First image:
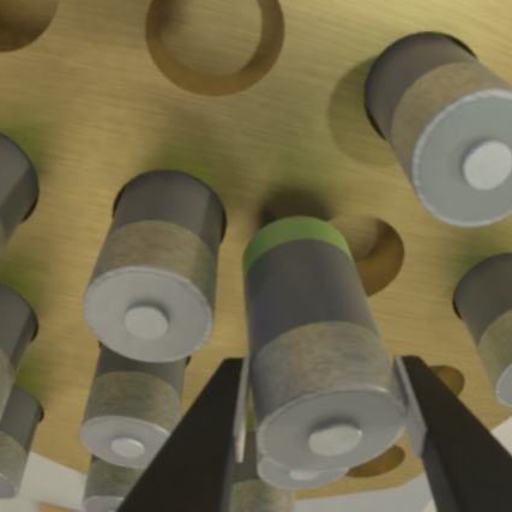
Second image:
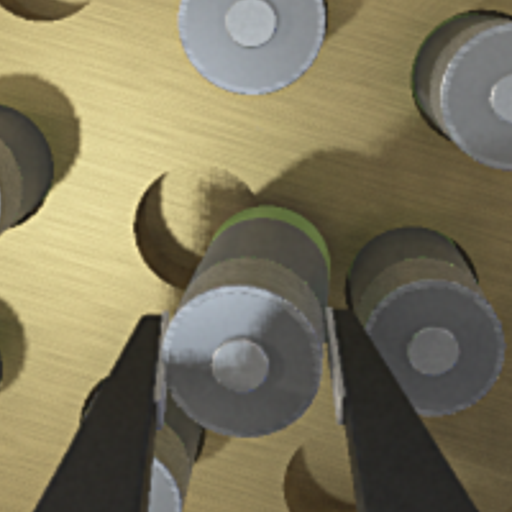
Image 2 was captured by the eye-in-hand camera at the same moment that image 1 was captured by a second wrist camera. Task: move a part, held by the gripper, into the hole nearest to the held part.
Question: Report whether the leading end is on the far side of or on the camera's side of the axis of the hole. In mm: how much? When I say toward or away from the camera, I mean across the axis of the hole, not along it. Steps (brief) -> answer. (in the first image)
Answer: The first image: leading end at [295, 262], hole at [351, 261]
The second image: leading end at [268, 265], hole at [199, 229]
Let g be the gap along the axis, d the offset away from the first image's camera, and s the offset to the right in the first image
s ≈ -13.7 mm
In the first image it looks -3.1 mm out along the axis: 0.63 g + 0.77 d + 0.06 s = -3.1
In the second image it looks 1.5 mm out along the axis: 0.27 g - 0.79 d + 0.55 s = 1.5
Solving: g = 7.3 mm, d = -8.9 mm
Answer: 8.9 mm to the camera's side
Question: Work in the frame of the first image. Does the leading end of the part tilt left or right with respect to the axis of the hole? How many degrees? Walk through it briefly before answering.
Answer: Leading end at [295, 262]
50 mm back along its center line: [333, 435]
If it were straight, that would be at [316, 441]
The difference has a component of 18.0 px right
At about 5.93 px/mm, that's 18.0 / 5.93 = 3.0 mm
Its tail end leans asin(3.0 / 50) = 3° that way, so its leading end points left
Answer: 3° left
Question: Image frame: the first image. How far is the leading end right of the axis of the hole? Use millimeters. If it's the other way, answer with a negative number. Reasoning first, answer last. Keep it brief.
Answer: Leading end at [295, 262], hole at [351, 261]
Gap along the axis ≈ 7.4 mm
Pushed straight in, it lands at [293, 244]
Its miss has a component of 53.6 px left
Scale that way ≈ 3.9 px/mm
Offset = 53.6 / 3.9 = 13.7 mm
Answer: -13.7
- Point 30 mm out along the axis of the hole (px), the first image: [372, 344]
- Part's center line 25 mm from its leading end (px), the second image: [256, 307]
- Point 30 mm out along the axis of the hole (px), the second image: [182, 268]
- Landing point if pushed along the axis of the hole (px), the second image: [269, 255]
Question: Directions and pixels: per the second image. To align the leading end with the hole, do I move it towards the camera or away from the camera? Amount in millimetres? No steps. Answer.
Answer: 1.9 mm towards
